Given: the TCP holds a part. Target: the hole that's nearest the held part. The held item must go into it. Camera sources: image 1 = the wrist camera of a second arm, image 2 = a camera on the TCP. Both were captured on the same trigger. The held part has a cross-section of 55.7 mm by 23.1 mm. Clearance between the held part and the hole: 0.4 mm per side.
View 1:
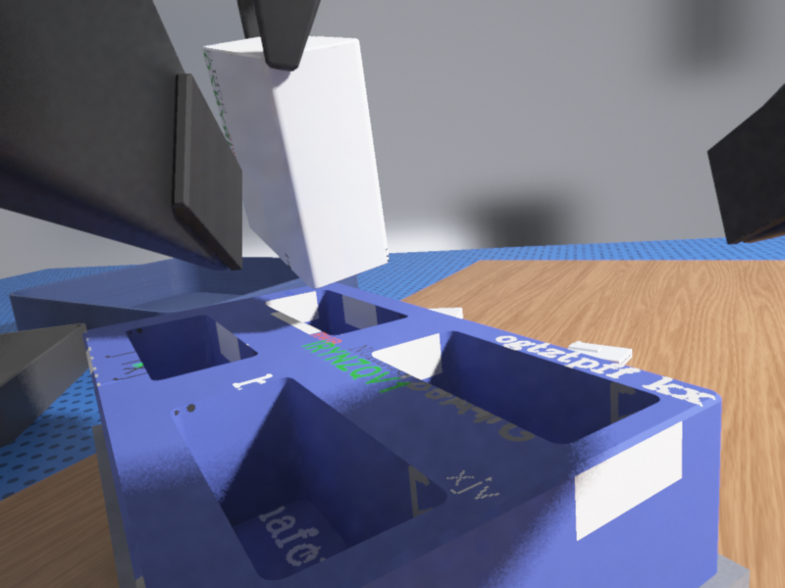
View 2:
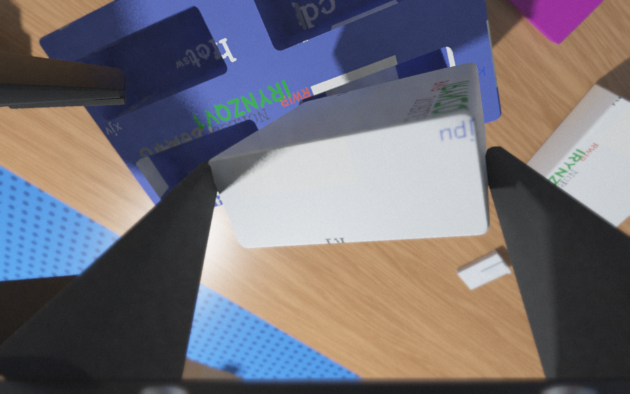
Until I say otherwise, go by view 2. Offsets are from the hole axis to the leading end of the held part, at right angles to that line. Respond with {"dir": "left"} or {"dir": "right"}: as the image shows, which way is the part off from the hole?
{"dir": "right"}
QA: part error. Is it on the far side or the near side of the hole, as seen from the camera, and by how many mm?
Near side, 1.9 mm
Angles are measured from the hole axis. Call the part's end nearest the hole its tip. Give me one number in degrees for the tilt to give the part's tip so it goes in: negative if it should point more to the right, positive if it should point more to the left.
+15°
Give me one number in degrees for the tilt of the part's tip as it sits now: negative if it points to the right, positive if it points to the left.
-15°
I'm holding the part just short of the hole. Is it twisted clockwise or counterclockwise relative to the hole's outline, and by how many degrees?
Clockwise, 3 degrees.
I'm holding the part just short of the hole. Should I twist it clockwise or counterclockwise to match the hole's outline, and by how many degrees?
Counterclockwise, 3 degrees.
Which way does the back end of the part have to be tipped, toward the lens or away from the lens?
Away from the lens
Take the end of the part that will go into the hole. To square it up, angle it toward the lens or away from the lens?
Toward the lens
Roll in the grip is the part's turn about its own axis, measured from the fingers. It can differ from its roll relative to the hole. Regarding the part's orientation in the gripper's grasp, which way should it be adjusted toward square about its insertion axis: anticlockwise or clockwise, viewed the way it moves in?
Clockwise
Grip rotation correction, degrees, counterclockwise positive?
-12°
